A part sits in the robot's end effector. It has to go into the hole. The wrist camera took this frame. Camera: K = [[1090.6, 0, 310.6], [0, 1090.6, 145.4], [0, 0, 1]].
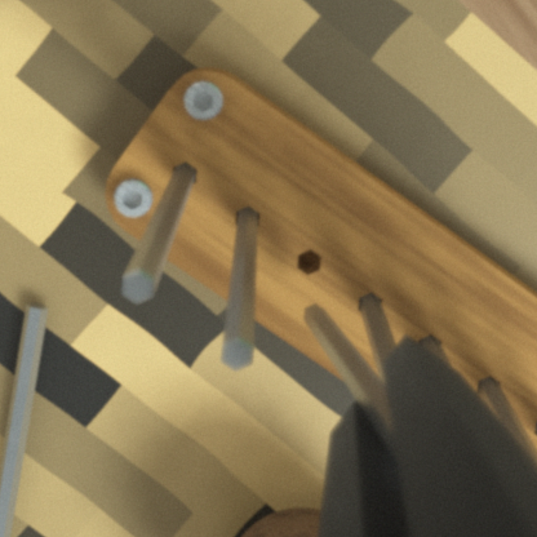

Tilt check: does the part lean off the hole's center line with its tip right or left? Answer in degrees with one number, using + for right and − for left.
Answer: -6
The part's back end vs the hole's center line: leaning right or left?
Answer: Right
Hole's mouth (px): [309, 262]
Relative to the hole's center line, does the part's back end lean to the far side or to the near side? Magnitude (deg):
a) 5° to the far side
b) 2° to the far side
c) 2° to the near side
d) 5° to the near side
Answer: d
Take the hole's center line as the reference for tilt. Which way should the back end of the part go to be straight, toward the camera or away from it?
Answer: Away from the camera, by 5°.
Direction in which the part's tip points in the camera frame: [-0.14, -0.04, 0.99]
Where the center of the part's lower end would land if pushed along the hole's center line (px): [312, 299]
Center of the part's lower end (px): [314, 314]
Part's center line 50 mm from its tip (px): [375, 399]
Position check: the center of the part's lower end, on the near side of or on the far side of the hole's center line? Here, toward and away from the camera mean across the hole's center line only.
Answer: Far side
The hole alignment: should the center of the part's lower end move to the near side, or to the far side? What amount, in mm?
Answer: Near side, 6.4 mm
